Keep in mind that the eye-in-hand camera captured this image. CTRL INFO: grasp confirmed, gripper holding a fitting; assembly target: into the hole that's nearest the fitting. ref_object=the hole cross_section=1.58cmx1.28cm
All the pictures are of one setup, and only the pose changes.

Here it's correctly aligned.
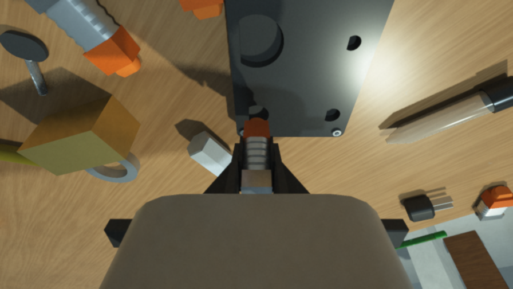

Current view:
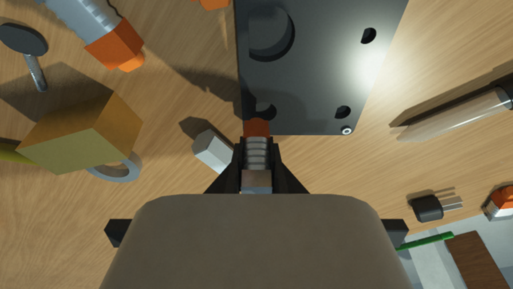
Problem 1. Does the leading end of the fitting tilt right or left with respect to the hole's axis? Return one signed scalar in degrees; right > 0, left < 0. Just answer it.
-0.1
